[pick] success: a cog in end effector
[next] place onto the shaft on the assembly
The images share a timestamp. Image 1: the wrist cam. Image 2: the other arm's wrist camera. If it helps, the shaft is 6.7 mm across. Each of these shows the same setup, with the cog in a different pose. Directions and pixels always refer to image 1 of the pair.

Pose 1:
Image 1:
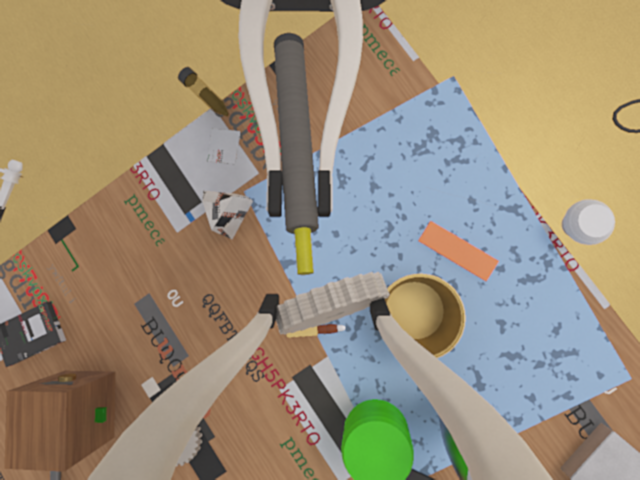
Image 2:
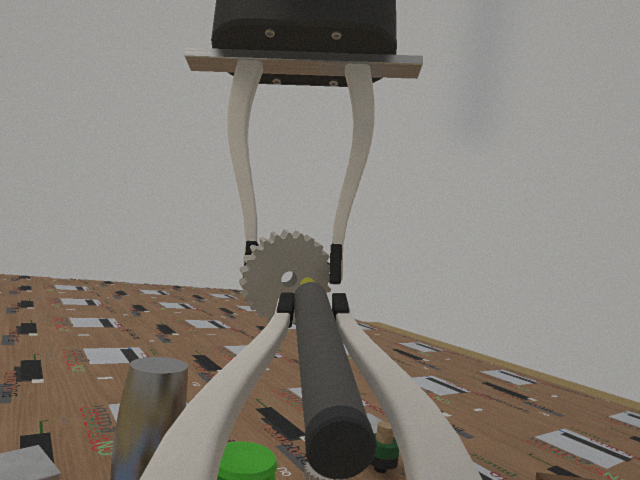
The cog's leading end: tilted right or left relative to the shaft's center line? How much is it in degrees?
14.0° left

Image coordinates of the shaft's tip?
(305, 273)

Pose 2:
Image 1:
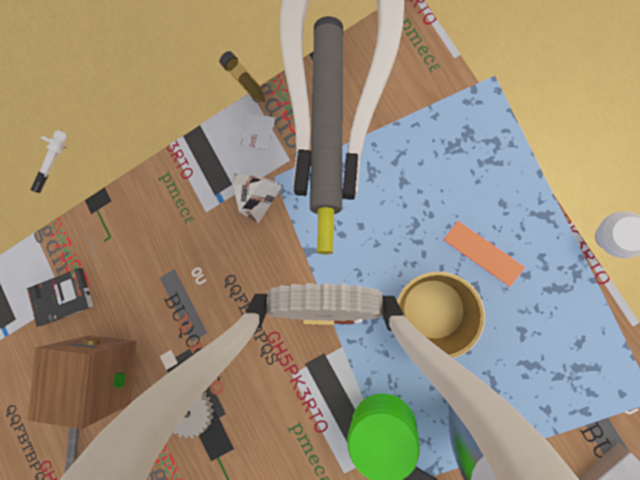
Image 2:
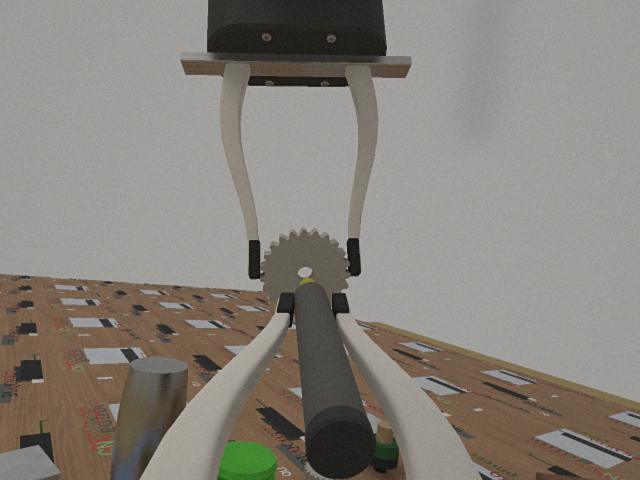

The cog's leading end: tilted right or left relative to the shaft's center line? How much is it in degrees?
0.0°

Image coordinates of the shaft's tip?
(325, 252)

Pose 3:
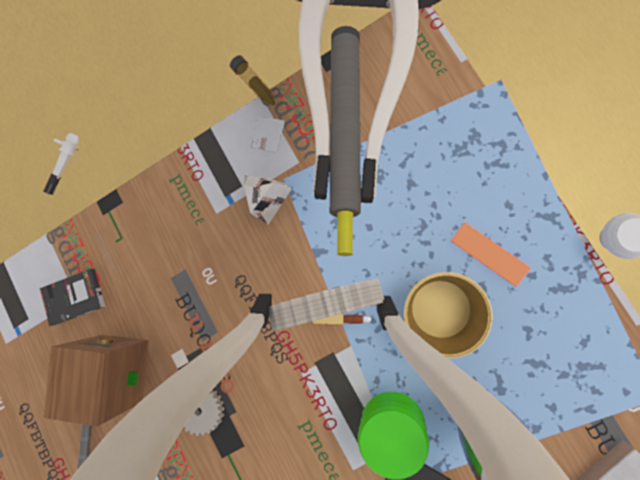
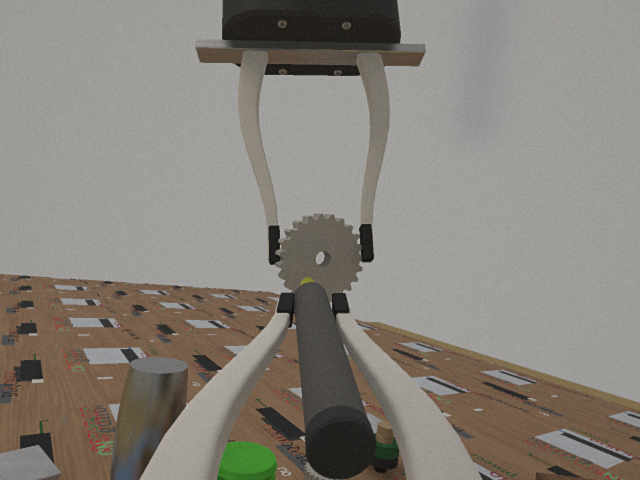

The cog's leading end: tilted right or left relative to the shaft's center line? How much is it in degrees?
15.3° left

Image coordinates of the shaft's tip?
(345, 254)

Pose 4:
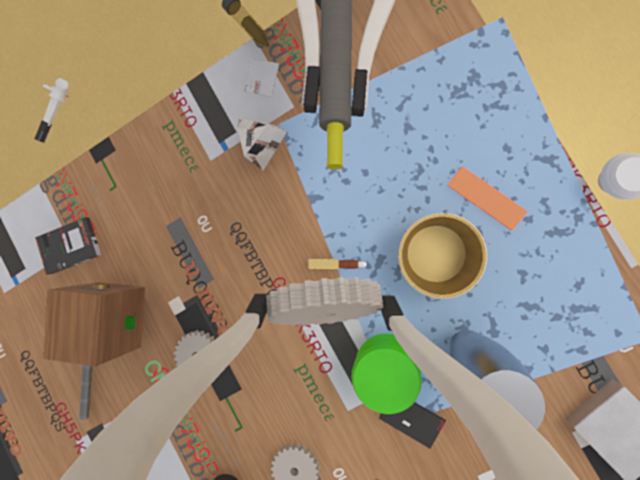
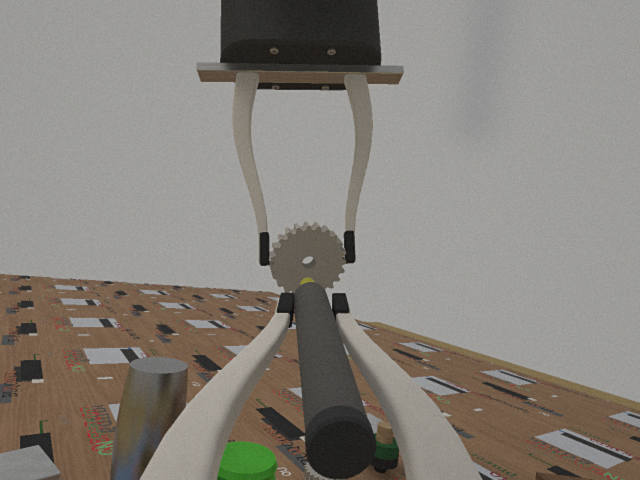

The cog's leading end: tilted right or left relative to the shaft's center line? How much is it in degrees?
6.8° left

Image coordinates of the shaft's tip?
(334, 166)

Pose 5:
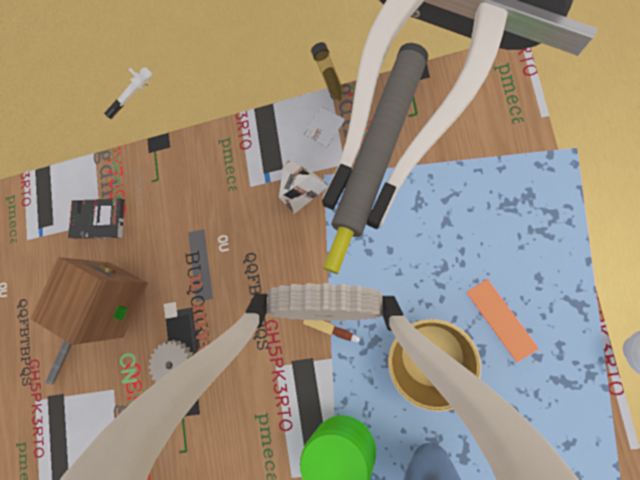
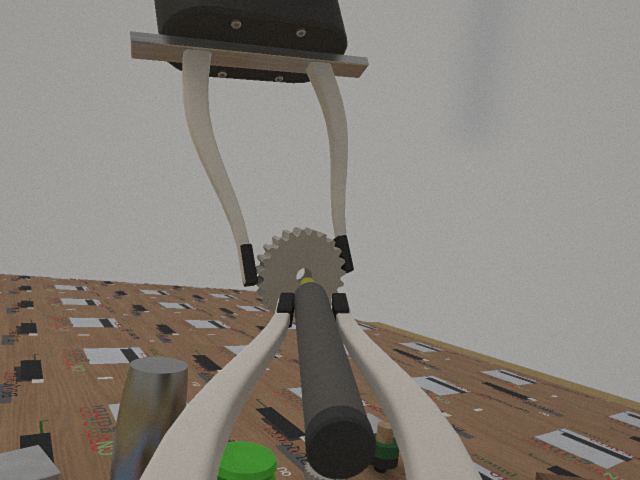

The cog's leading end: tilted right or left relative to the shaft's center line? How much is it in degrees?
20.0° left

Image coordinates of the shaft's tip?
(330, 270)

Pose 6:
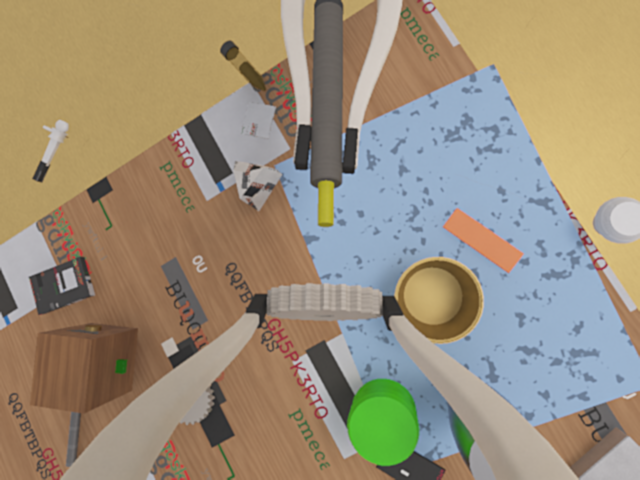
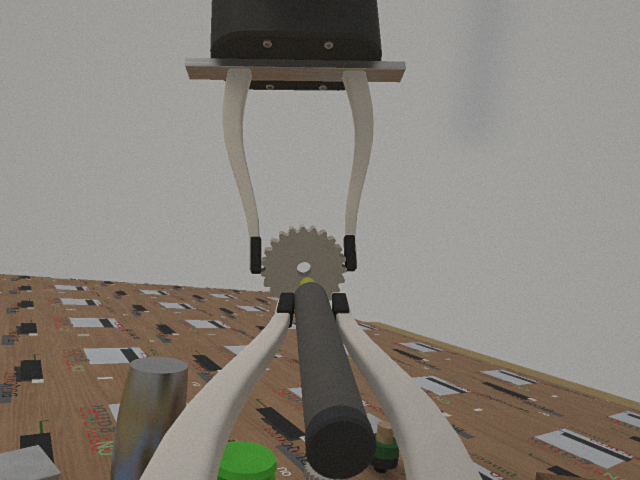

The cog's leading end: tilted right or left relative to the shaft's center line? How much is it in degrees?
0.1° left

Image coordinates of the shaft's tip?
(325, 224)
